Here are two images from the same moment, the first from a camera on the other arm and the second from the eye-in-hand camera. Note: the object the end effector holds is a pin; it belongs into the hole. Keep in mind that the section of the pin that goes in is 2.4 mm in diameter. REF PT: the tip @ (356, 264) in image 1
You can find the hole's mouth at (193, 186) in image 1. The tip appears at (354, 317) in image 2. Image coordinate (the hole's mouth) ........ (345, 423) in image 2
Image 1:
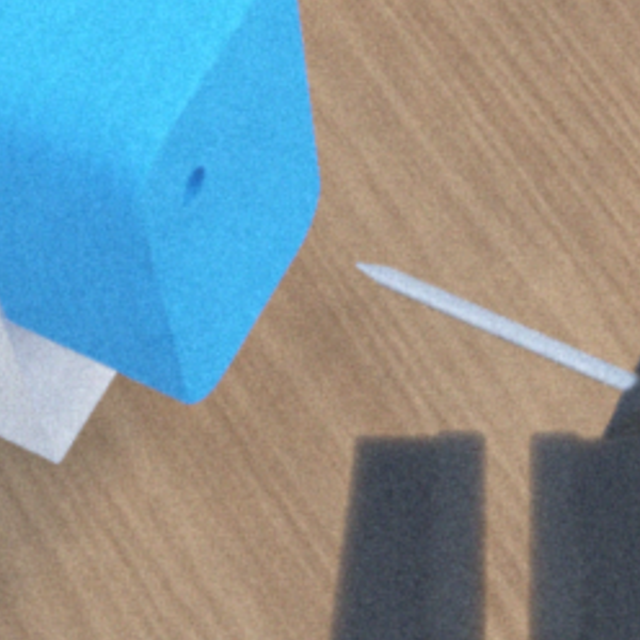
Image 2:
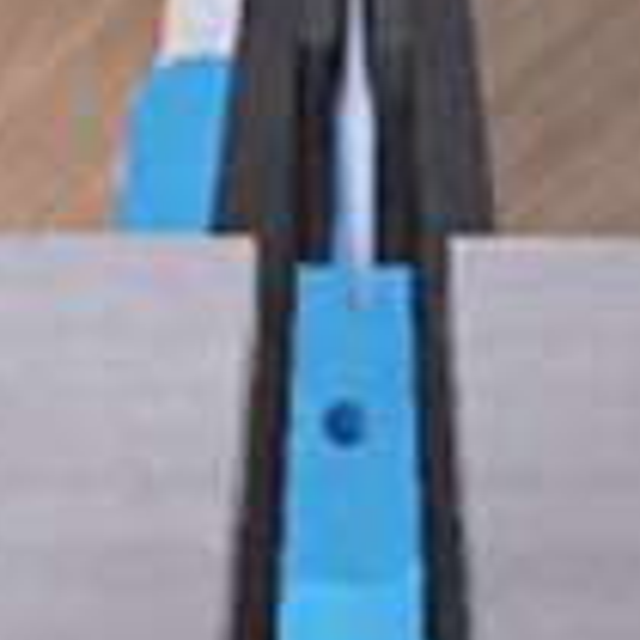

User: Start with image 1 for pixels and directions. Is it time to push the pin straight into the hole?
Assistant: Yes. It's lined up and straight, so push it straight in.
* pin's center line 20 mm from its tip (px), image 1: (516, 334)
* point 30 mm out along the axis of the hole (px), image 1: (426, 288)
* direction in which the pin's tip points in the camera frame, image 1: [-0.90, -0.38, 0.22]
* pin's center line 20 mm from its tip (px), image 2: (354, 195)
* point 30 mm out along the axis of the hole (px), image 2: (344, 265)
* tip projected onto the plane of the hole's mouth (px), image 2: (354, 427)
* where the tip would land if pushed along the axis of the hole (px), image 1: (189, 190)
